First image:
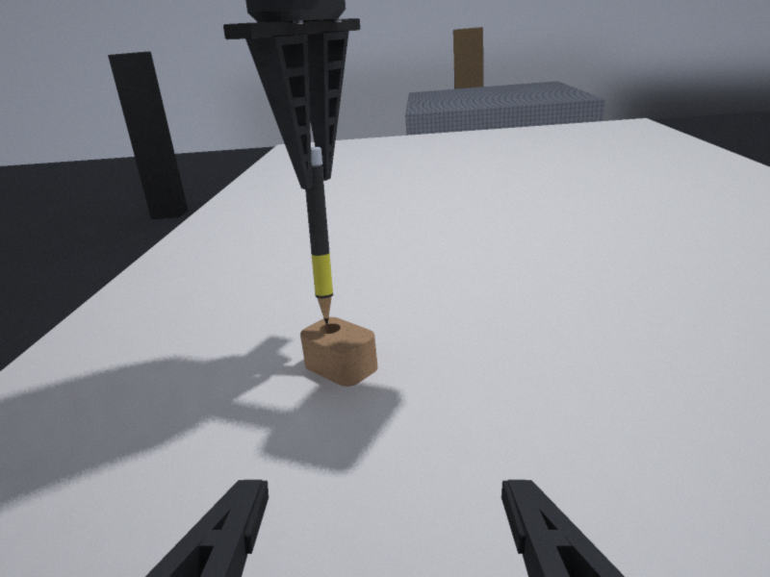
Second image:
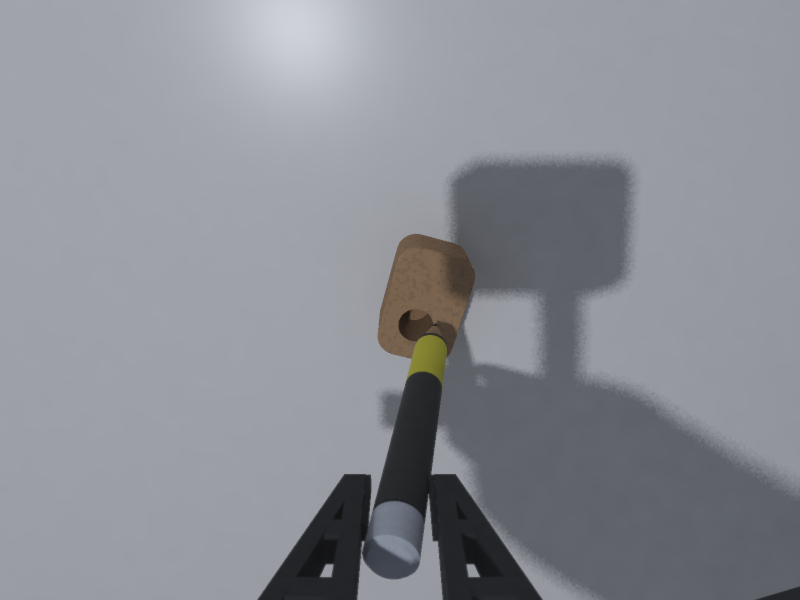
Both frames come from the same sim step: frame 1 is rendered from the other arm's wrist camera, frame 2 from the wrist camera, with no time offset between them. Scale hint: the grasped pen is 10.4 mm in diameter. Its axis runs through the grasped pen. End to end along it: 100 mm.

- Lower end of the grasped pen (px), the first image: [326, 324]
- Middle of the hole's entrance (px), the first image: [330, 328]
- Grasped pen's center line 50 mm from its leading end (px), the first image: [319, 239]
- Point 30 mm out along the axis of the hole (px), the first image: [323, 282]
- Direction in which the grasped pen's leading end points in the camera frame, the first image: [0.05, 0.96, 0.28]
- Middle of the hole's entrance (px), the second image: [415, 325]
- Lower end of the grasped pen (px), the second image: [435, 324]
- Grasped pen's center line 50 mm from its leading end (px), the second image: [420, 403]
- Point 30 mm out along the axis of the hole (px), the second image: [418, 361]
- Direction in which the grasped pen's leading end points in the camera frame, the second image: [0.14, -0.37, 0.92]
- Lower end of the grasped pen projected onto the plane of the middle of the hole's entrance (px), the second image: [434, 317]
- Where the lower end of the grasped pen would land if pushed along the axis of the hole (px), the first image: [328, 334]

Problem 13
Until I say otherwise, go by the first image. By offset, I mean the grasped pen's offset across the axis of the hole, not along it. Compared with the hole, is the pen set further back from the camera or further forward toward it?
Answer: Further forward

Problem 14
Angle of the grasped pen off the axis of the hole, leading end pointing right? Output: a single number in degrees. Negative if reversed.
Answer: -3

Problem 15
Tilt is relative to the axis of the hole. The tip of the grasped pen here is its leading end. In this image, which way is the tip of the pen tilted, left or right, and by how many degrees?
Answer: Left, 3 degrees

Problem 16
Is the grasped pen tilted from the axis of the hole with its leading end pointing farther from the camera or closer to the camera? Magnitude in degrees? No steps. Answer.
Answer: Closer, 8°

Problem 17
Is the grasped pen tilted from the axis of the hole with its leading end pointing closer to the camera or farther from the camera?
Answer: Closer

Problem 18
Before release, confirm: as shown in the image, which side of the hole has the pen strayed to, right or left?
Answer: Left

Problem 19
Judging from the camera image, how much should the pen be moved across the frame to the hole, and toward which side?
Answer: 1.5 mm toward the right

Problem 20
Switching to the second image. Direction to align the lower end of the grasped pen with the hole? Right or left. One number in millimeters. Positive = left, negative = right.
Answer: +7.2
